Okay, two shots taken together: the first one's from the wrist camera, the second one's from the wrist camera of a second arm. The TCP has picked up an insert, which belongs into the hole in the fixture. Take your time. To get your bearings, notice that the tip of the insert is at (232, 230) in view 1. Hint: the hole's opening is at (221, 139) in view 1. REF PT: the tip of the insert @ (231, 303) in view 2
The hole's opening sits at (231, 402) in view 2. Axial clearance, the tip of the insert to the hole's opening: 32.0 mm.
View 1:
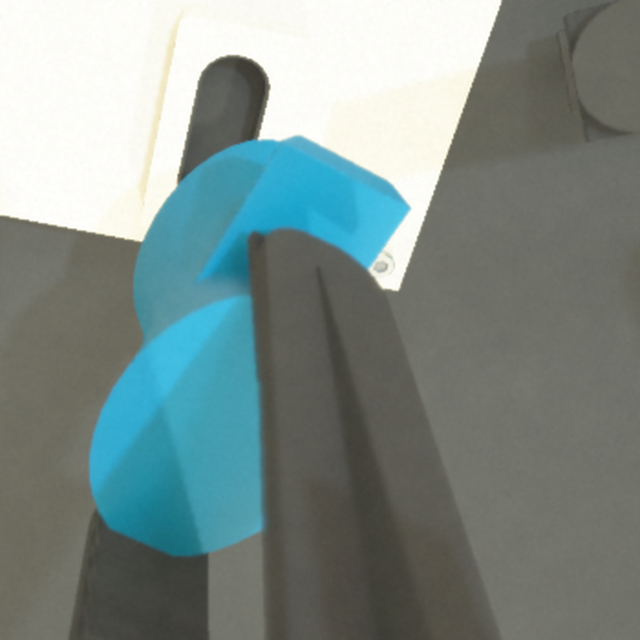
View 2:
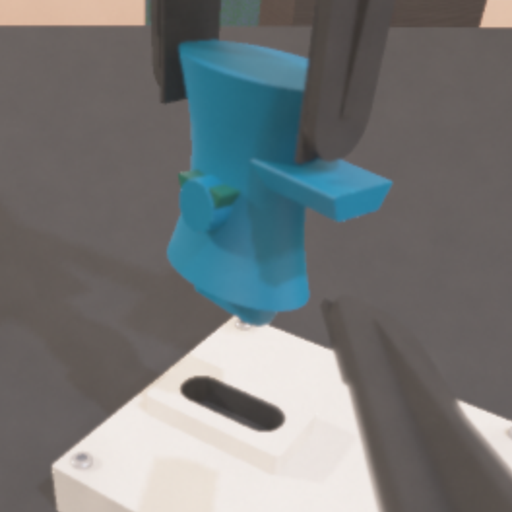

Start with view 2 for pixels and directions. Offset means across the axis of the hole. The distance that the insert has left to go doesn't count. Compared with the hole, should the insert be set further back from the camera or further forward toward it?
Further back
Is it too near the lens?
Yes
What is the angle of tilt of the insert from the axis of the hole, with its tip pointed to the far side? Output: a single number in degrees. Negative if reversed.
-2
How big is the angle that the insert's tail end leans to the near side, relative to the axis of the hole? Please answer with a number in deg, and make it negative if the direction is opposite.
-2
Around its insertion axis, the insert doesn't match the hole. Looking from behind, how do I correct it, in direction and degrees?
Counter-clockwise by 16°
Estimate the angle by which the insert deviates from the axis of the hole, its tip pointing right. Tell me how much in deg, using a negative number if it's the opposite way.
-2
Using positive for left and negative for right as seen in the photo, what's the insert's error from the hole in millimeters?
+3 mm
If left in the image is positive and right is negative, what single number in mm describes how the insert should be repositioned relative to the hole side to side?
-3 mm
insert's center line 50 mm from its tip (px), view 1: (216, 418)
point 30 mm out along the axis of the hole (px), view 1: (221, 212)
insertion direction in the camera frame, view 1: [0.05, -0.52, 0.86]
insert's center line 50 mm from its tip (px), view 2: (260, 81)
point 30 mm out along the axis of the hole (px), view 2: (241, 309)
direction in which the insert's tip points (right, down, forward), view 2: [-0.09, 0.76, 0.64]
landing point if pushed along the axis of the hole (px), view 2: (222, 404)
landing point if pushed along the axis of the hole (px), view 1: (232, 149)
